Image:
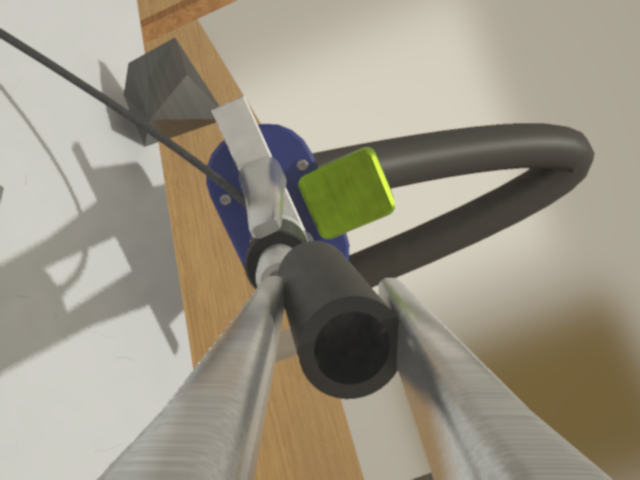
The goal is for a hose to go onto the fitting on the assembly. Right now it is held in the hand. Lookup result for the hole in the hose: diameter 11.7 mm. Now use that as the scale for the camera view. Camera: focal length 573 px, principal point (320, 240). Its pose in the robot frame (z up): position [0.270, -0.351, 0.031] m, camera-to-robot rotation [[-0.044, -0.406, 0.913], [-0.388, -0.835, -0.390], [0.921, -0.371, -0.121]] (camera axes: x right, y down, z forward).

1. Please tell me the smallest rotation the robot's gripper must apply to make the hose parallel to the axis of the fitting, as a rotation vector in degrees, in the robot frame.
[-1, -2, -4]
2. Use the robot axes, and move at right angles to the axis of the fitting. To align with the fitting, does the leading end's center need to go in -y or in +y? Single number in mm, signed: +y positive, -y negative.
+1.7
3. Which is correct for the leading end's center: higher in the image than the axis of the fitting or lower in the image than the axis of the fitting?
higher
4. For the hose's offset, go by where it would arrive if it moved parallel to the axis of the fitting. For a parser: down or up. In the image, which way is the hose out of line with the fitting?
up
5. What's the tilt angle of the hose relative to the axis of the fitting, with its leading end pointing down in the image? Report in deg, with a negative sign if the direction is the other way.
-3.0
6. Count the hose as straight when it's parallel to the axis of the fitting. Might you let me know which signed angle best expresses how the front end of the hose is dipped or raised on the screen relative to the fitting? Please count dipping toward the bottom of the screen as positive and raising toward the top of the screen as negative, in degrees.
-3.0°
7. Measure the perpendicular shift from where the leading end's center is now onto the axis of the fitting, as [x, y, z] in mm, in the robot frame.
[-0.7, 1.7, -7.8]
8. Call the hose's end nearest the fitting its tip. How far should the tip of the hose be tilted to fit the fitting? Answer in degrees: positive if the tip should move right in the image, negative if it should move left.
+4.1°
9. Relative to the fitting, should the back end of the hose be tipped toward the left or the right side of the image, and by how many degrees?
Toward the left side, 4.1 degrees
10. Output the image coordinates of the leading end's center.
(313, 276)
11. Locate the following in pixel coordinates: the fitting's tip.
(279, 281)
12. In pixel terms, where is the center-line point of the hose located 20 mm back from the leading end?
(327, 301)
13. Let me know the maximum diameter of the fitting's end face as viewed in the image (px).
38
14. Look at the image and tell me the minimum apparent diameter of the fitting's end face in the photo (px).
37
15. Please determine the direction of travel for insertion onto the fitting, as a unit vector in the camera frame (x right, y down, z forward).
[-0.07, -0.13, 0.99]
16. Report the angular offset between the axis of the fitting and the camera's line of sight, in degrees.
11.9
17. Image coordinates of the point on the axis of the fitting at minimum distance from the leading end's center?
(279, 284)
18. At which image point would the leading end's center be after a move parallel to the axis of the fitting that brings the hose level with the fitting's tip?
(313, 274)
